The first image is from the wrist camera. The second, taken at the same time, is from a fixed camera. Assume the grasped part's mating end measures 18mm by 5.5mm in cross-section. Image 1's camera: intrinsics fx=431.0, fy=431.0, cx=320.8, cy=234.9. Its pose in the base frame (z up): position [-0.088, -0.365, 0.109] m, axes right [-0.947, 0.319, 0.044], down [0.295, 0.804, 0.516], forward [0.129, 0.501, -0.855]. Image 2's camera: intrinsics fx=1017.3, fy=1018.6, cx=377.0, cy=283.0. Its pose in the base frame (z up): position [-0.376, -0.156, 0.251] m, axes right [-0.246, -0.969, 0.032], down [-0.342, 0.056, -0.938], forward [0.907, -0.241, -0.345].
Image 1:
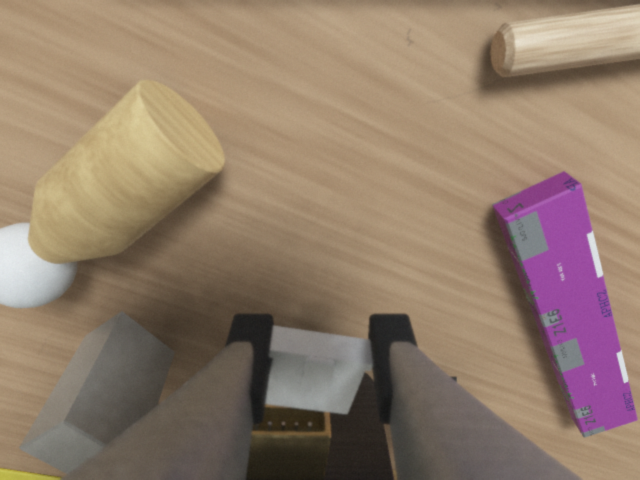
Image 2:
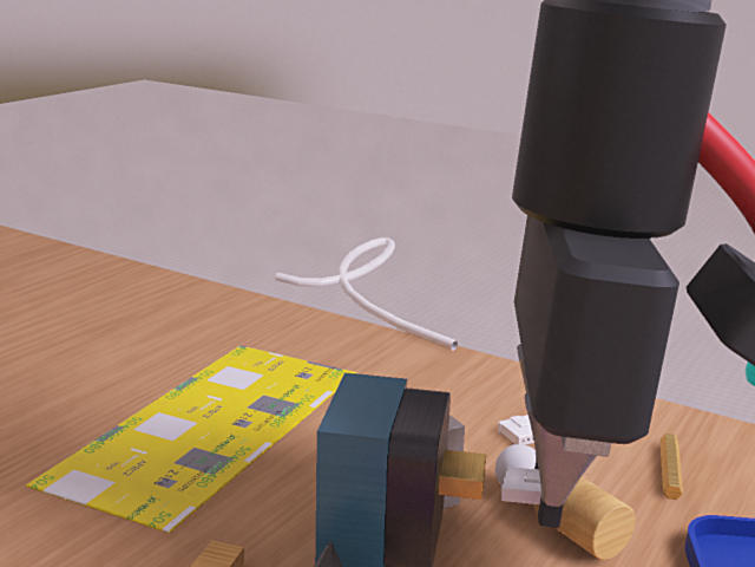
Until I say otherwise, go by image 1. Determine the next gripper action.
Tilt the grasped part's rear end 6.2° to the left and 4.4° further from the camera, pivoting on its leading end. Roll it 2.7° anticlockwise, as seen from its rear end. Move the grasped part 4.6 mm to the left. Then push it straight in.
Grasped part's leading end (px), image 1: (306, 398)
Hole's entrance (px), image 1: (283, 419)
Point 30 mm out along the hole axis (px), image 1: (290, 317)
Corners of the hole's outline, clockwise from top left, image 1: (243, 406), (324, 408), (325, 432), (240, 430)
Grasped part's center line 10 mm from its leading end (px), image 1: (315, 369)
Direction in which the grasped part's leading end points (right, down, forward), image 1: [-0.19, 0.80, 0.57]
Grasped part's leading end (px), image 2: (504, 483)
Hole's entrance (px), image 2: (484, 476)
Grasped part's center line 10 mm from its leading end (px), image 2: (530, 485)
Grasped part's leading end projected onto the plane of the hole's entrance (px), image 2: (483, 481)
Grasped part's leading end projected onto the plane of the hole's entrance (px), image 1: (303, 422)
